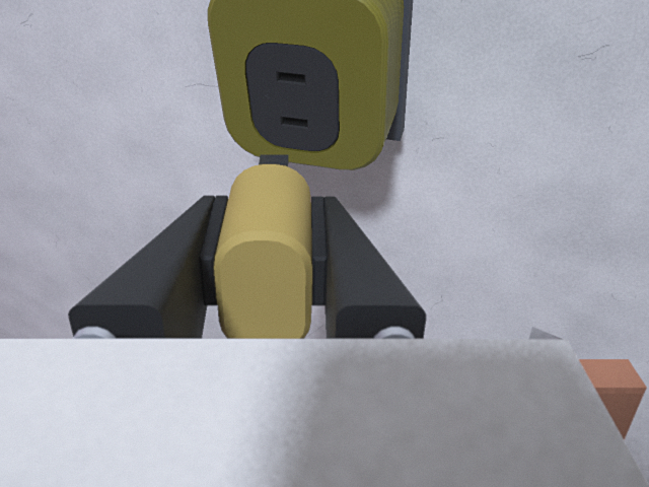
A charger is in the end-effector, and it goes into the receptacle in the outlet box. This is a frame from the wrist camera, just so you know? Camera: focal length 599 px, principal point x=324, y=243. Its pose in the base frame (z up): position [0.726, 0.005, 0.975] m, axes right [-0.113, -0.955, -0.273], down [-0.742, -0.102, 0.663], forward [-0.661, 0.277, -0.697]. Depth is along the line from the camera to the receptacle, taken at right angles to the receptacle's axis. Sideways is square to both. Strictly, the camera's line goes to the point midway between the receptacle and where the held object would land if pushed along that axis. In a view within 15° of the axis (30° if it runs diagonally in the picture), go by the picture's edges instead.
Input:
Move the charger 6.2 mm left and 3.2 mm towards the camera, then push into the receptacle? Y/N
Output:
No. Tilt the charger's tail end 10 degrees left and 19 degrees away from the camera, pivoting on its tip. Then make that move, and guide it straight in.
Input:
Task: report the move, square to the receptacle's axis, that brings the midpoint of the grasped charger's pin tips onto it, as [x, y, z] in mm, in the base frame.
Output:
[6.2, 3.3, 0.0]
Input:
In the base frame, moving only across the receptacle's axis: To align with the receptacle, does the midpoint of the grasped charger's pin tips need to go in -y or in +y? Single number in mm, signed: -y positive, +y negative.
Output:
-3.3
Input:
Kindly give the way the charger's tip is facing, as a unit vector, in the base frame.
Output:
[-0.17, 0.32, -0.93]
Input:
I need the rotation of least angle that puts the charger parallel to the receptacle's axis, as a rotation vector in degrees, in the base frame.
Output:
[-19, -10, 0]
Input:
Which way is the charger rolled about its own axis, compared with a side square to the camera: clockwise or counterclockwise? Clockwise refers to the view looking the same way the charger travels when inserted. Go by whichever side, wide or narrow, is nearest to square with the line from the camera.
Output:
Counterclockwise
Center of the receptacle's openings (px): x=292, y=101
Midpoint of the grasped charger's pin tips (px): x=274, y=182
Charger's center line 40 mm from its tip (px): x=265, y=284
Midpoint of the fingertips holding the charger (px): x=270, y=217
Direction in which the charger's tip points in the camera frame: [-0.03, -0.53, 0.85]
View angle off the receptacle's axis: 35 degrees
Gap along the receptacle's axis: 26.3 mm
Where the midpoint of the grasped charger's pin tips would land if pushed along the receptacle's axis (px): x=308, y=122
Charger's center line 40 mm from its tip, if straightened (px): x=203, y=311
